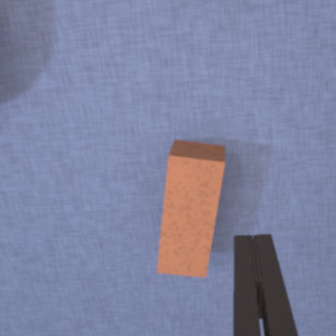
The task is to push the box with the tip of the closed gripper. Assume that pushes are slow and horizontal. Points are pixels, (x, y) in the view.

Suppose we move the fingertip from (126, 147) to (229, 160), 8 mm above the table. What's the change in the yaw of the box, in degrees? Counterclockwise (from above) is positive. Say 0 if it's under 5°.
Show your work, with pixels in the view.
In the view, it goes mostly right.
The center of mass is at (190, 209). Projected to the push's height, it's at (191, 204).
The push's line passes above the center of mass.
Pushing right, above the center of mass, turns it clockwise.
Answer: -42
